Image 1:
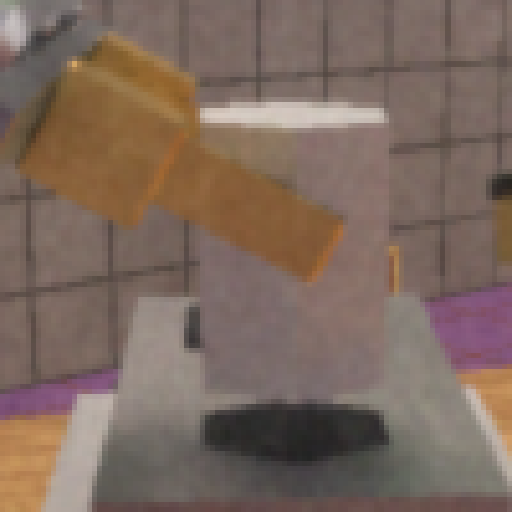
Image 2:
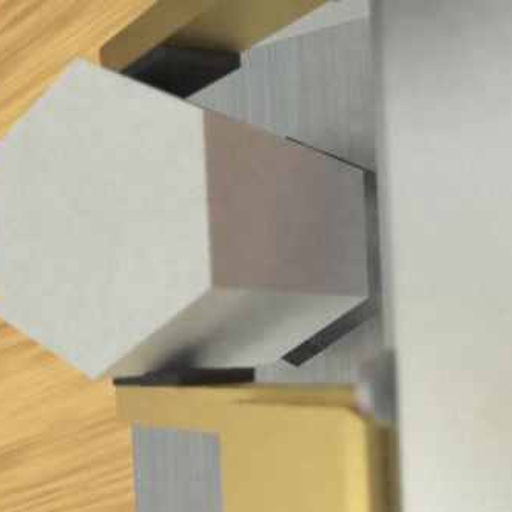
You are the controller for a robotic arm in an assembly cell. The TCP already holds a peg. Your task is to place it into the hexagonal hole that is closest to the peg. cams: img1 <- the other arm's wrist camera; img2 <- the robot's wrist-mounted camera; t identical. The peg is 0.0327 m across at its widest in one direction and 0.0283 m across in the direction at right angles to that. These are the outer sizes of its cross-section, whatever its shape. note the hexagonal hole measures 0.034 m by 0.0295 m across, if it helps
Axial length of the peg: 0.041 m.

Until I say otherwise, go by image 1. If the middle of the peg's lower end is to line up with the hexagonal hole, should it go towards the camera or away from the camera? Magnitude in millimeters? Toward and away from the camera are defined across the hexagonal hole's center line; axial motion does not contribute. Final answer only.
away, 0.1 mm
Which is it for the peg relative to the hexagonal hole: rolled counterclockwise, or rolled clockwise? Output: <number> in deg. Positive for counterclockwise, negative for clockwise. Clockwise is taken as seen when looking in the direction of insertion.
0.0
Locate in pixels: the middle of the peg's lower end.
(292, 373)
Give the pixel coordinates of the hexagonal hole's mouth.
(294, 428)
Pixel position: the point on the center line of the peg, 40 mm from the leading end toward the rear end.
(292, 121)
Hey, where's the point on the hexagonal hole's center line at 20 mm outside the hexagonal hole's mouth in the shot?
(293, 306)
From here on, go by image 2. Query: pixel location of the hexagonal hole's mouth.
(291, 251)
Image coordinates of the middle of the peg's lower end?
(265, 246)
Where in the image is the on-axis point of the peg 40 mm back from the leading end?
(91, 219)
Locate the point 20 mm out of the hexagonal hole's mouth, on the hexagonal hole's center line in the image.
(226, 241)
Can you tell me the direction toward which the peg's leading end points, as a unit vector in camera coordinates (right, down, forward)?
[0.60, -0.04, 0.80]
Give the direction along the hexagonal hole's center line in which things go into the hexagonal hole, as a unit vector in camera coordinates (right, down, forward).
[0.60, -0.04, 0.80]
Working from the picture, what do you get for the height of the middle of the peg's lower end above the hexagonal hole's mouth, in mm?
9.1 mm
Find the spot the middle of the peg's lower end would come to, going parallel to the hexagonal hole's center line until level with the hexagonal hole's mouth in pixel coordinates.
(293, 250)
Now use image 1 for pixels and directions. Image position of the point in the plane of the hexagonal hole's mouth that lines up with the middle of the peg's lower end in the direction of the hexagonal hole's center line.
(292, 428)
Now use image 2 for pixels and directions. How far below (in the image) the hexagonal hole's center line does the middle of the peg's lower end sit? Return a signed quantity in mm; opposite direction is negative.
-0.2
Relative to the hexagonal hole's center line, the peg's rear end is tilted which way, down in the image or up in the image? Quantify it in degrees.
down, 0.2 deg
